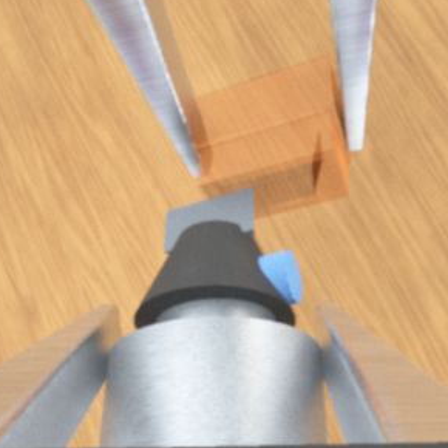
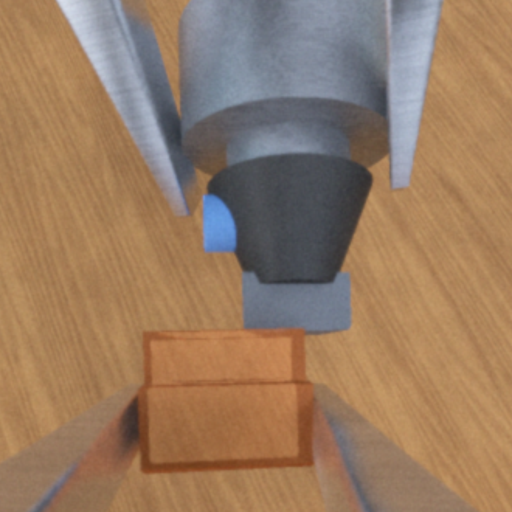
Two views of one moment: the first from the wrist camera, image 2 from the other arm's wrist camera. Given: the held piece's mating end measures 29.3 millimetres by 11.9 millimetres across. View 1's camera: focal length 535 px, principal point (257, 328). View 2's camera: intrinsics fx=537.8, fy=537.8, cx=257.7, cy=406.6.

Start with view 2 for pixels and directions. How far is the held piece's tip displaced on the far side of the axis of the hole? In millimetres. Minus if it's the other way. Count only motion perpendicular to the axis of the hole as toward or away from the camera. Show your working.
View 2: tip at (293, 333), hole at (223, 334)
View 1: tip at (217, 209), hole at (275, 190)
Let g be the gap along the axis, d the offset away from view 2's camera, and s the offset to the right in view 2
s ≈ 19.4 mm
In view 2 it looks -0.1 mm out along the axis: 0.99 g - 0.12 d + 0.01 s = -0.1
In view 1 it looks 4.7 mm out along the axis: 0.77 g + 0.62 d + 0.12 s = 4.7
Solving: g = 0.1 mm, d = 3.6 mm
Answer: 3.6
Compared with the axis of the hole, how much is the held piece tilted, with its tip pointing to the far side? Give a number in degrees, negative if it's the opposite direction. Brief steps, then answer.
Tip at (293, 333)
50 mm back along its center line: (288, 150)
If it were straight, that would be at (288, 150)
The difference has a component of 0.0 px to the far side
At about 1.67 px/mm, that's 0.0 / 1.67 = 0.0 mm
Its rear end leans asin(0.0 / 50) = 0° that way
Answer: 0
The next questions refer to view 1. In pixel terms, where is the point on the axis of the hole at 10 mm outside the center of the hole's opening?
(276, 218)
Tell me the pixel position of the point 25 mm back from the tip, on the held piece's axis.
(216, 279)
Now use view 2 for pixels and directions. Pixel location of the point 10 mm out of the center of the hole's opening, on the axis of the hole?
(221, 297)
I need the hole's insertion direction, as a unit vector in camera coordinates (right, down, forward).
[0.03, 1.00, 0.02]
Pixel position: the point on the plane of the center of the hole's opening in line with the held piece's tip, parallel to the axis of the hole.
(294, 333)
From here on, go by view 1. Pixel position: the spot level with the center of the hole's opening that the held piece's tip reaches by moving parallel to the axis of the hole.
(217, 209)
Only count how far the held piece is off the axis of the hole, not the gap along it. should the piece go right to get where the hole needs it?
yes
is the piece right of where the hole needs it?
no
